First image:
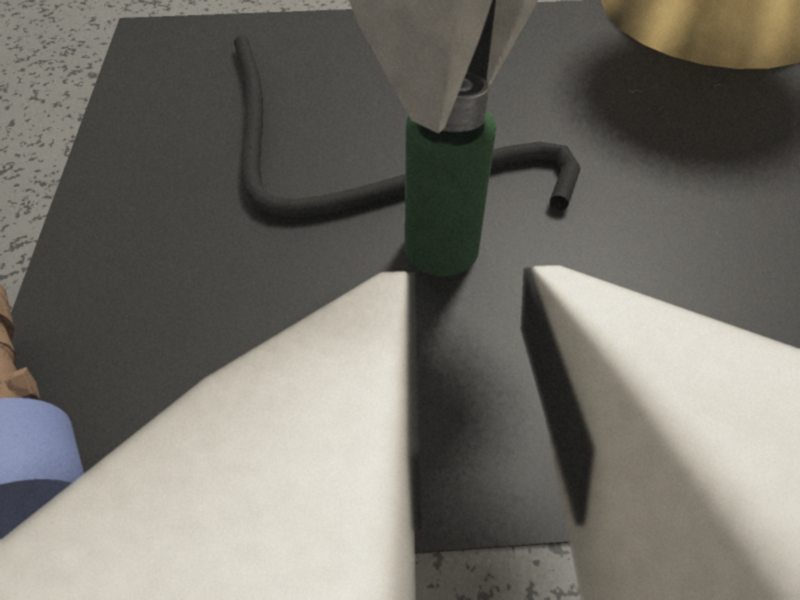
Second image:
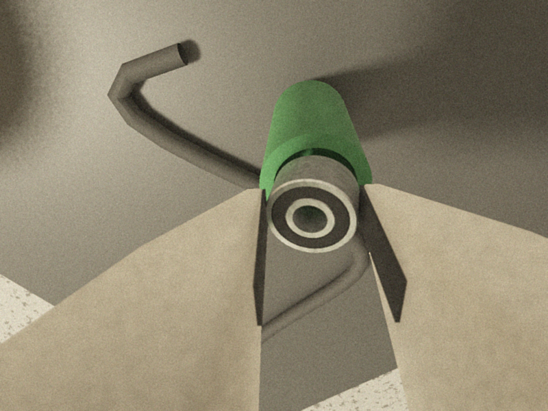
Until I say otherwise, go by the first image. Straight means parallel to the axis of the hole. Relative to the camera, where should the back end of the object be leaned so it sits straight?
Toward the camera

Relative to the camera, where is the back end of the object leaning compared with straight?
Away from the camera

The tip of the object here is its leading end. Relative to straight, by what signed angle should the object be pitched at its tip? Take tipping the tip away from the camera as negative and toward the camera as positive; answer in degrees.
-11°
